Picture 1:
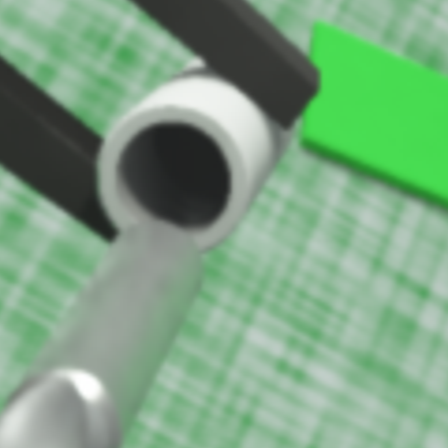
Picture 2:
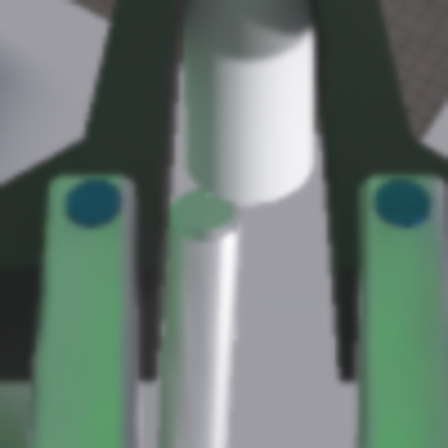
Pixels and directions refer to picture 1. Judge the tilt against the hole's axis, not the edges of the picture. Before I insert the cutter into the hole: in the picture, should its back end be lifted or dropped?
Lifted
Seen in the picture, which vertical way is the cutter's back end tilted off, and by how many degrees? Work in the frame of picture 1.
Down, 4°
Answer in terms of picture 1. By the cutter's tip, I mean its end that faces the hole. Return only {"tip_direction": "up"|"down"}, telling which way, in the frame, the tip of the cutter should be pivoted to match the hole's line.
{"tip_direction": "down"}
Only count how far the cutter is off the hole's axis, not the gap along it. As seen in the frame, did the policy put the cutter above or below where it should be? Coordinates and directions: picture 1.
Below
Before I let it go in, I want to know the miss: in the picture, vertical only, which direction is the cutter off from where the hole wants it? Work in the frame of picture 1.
Down
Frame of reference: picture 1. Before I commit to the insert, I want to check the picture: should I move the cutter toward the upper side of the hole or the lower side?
Move it toward the upper side in the picture.
